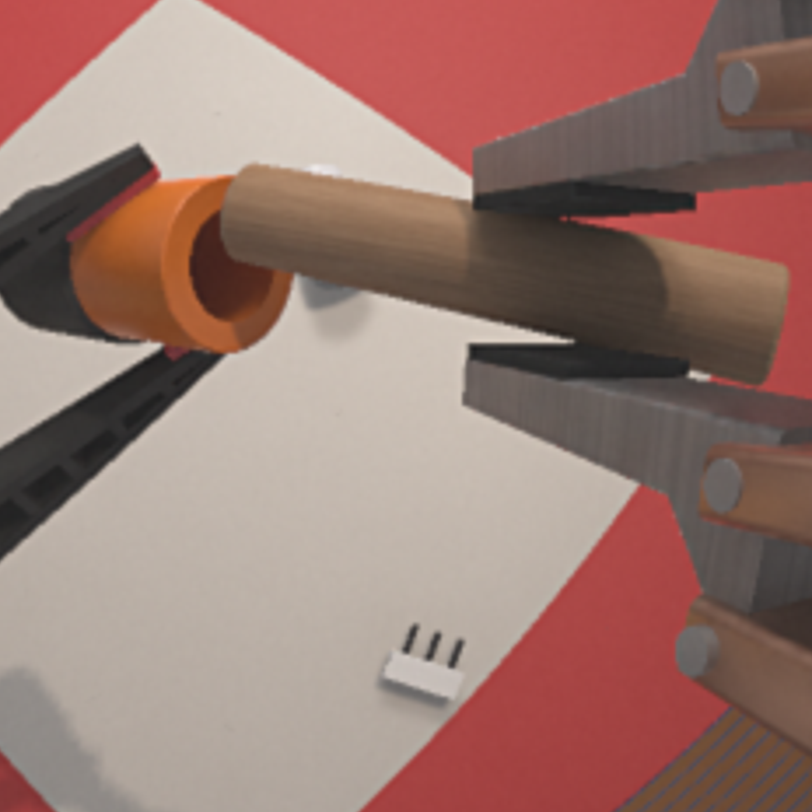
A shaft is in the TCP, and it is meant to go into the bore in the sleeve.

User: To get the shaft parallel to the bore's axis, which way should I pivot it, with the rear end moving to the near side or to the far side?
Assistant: Near side
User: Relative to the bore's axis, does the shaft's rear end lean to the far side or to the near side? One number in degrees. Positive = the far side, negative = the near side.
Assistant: 17
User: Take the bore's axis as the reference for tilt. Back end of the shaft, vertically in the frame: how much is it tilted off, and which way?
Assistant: 11°, down
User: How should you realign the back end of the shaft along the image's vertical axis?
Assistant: Tilt it up
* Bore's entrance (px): (233, 264)
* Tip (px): (245, 211)
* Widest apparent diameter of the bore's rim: 115 px
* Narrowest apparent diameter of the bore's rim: 85 px
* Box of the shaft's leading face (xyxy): [220, 167, 267, 255]
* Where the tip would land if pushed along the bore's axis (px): (234, 211)
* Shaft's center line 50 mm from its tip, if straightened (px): (501, 204)
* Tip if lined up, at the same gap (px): (244, 265)
